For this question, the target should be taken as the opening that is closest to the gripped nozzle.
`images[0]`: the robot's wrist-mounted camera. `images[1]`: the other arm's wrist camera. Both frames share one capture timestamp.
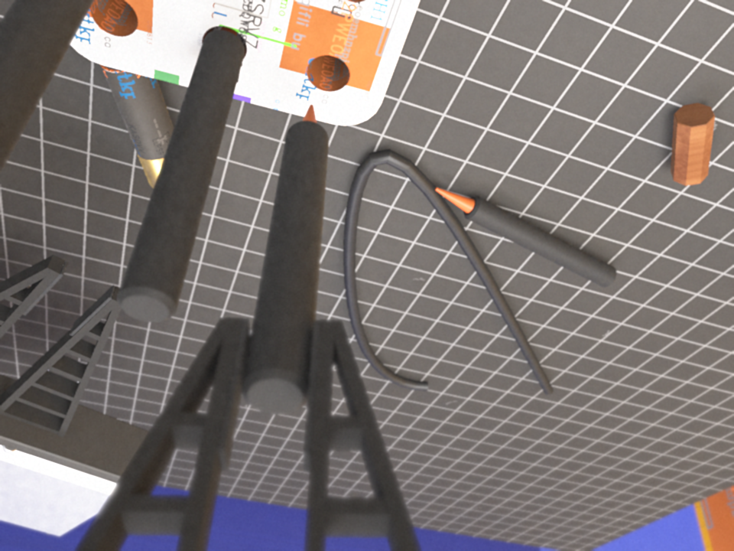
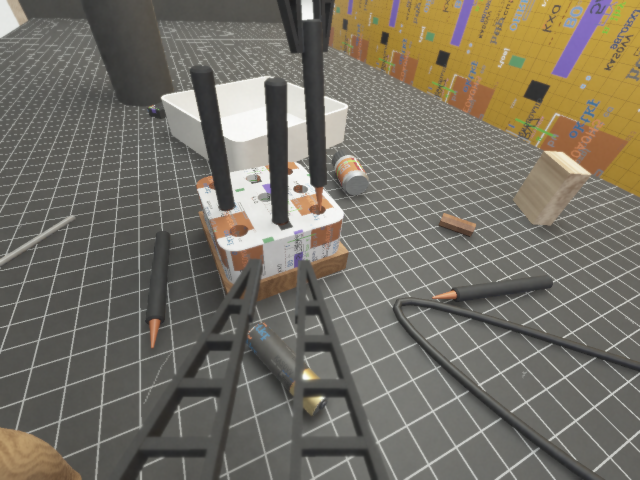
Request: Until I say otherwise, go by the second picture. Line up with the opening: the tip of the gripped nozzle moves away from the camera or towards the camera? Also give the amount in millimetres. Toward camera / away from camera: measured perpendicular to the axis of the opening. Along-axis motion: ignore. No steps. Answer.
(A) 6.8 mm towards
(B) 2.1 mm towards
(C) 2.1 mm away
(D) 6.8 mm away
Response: D
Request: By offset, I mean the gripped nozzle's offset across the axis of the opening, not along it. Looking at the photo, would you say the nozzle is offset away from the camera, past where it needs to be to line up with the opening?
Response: No
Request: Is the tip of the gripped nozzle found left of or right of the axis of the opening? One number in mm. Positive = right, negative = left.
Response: 1.5
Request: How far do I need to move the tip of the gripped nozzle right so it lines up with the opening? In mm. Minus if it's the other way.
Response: -1.5
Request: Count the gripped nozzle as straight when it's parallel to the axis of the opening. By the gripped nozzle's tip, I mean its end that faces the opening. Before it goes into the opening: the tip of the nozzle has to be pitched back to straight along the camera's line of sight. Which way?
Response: Away from the lens
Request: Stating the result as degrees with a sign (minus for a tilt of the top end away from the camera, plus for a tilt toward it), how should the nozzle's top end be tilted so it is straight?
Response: +11°
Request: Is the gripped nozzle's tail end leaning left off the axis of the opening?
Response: yes
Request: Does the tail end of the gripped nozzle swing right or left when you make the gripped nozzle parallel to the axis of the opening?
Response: right
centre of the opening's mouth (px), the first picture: (328, 74)
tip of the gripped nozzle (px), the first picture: (311, 106)
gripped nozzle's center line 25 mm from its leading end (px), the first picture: (304, 159)
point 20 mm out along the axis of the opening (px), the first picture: (321, 129)
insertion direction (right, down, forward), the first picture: [0.04, -0.79, 0.62]
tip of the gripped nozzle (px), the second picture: (320, 210)
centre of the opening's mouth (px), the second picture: (317, 209)
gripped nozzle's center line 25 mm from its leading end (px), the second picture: (317, 169)
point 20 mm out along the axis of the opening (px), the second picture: (319, 181)
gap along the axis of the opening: 4.8 mm
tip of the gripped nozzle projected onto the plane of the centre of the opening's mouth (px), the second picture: (319, 216)
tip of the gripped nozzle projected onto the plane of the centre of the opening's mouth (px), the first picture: (313, 93)
